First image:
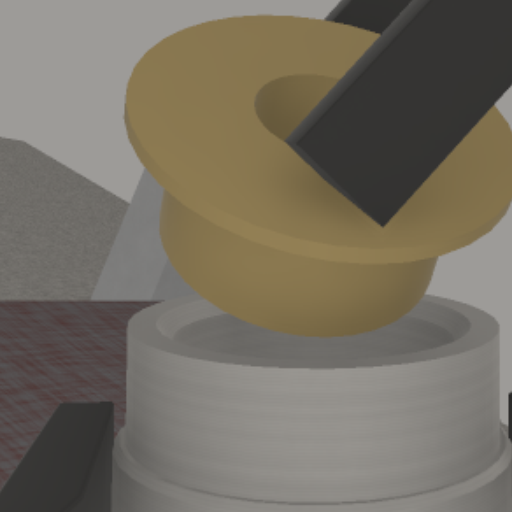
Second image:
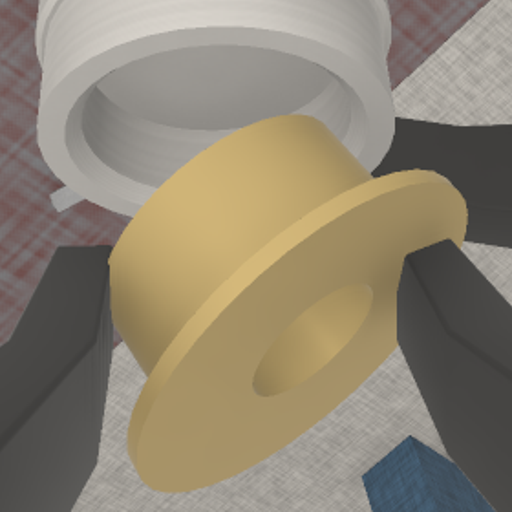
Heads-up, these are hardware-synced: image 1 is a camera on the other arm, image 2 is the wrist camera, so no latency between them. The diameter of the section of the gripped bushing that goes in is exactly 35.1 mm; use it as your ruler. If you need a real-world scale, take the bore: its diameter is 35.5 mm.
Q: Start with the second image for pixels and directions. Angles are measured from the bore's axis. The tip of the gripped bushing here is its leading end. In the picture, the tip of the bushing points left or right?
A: left

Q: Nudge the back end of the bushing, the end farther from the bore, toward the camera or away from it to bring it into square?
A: Away from it

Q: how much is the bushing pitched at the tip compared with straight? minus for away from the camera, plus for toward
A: -3°

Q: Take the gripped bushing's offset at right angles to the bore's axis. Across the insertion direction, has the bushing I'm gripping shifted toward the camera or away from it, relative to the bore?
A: It has shifted away from the camera.
